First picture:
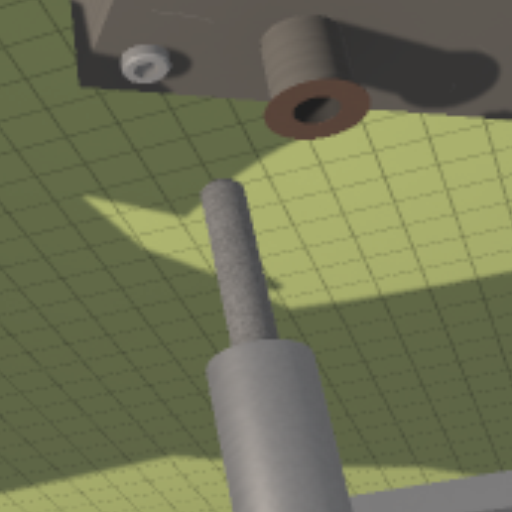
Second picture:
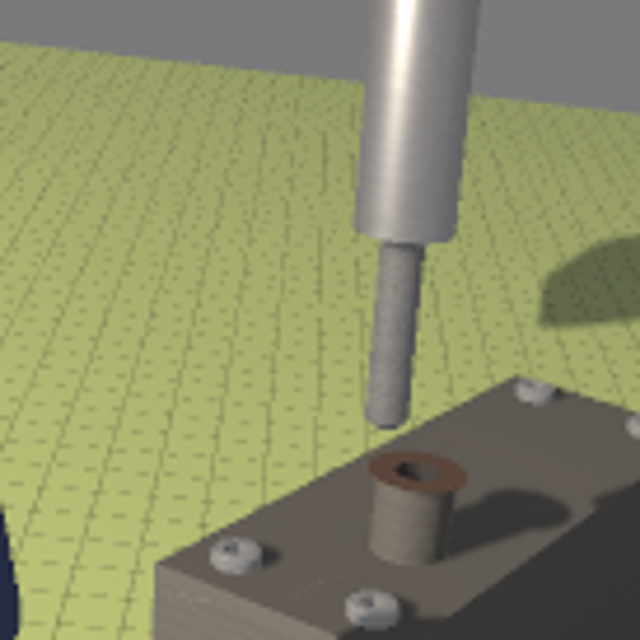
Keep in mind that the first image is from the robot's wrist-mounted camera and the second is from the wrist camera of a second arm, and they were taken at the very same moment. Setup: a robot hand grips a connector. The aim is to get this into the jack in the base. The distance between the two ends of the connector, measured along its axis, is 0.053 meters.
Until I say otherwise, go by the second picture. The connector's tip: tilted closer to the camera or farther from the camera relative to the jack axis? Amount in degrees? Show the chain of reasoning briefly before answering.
If it were straight, the connector would be seen about 68° from end-on
It's seen about 70° from end-on
Its back end leans 70 - 68 = 2° farther from the camera, so its tip points closer to the camera
Answer: closer, 2°
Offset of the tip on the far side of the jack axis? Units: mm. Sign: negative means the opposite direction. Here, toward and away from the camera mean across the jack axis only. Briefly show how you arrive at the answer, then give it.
The second picture: tip at (385, 424), jack at (418, 471)
The first picture: tip at (221, 186), jack at (316, 109)
Let g be the gap along the axis, d the offset away from the second picture's camera, and s the offset to the right in the second picture
s ≈ -3.6 mm
In the second picture it looks 3.9 mm out along the axis: 0.92 g + 0.4 d = 3.9
In the first picture it looks -9.8 mm across the axis (right is positive): 1.0 d + 0.02 s = -9.8
Solving: g = 8.5 mm, d = -9.7 mm
Answer: -9.7
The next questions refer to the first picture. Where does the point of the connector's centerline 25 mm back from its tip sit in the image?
(277, 443)
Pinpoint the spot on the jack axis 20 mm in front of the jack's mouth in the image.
(359, 297)
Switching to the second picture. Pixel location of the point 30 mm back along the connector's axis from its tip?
(417, 91)
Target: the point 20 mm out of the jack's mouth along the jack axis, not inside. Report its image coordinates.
(442, 278)
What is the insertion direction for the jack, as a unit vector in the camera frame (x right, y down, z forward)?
[-0.12, 0.90, 0.43]
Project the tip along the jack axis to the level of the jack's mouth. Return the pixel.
(375, 508)
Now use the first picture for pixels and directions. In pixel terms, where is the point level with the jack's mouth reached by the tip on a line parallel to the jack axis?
(208, 111)
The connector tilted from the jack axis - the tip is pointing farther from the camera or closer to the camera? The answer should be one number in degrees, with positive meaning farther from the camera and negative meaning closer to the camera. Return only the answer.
1
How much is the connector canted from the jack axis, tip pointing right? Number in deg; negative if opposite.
-2
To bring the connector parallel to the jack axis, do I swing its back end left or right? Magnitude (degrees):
left, 2°
